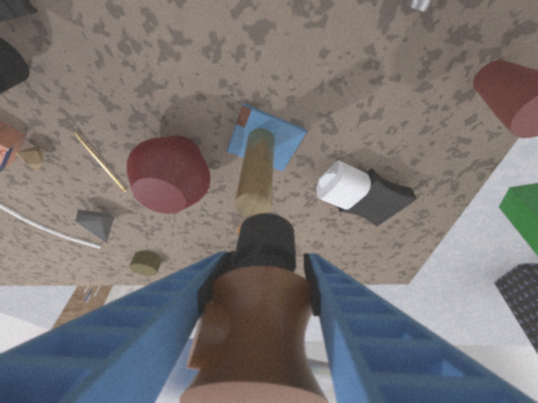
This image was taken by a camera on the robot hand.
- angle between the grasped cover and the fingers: 31.4°
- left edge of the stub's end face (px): [234, 204]
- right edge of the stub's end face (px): [271, 207]
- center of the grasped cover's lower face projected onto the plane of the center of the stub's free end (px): [268, 208]
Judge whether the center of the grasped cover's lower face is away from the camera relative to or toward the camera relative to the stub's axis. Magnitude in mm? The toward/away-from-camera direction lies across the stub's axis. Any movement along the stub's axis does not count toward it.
away, 0.5 mm
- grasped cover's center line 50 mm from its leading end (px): [259, 342]
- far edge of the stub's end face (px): [252, 217]
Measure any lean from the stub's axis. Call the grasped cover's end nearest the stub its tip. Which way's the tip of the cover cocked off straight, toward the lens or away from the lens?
Away
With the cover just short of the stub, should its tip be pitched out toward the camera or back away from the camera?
Out toward the camera
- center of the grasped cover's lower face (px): [267, 233]
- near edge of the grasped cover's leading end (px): [269, 212]
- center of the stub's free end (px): [253, 206]
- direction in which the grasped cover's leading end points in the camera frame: [0.05, -0.61, 0.79]
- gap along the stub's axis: 16.5 mm
